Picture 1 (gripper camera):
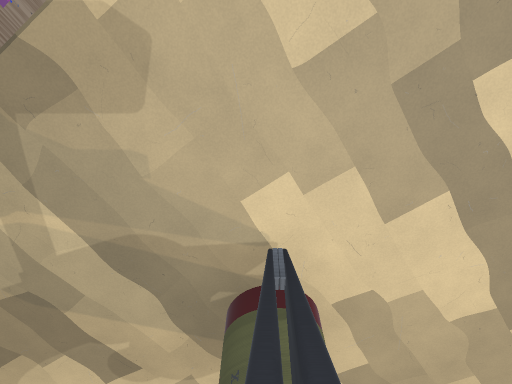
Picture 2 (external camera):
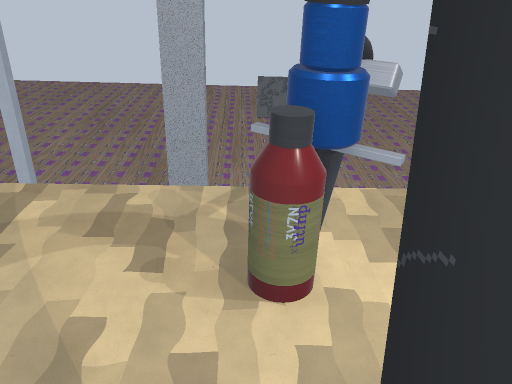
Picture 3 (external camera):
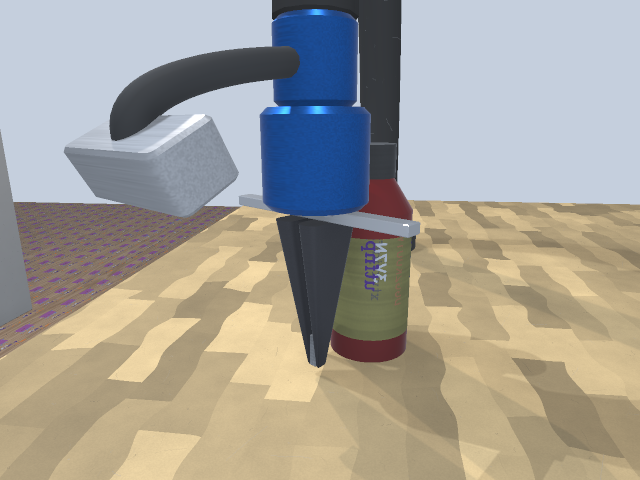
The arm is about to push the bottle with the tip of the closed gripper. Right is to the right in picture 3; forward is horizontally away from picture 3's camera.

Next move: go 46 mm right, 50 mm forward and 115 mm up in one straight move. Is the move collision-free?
No.
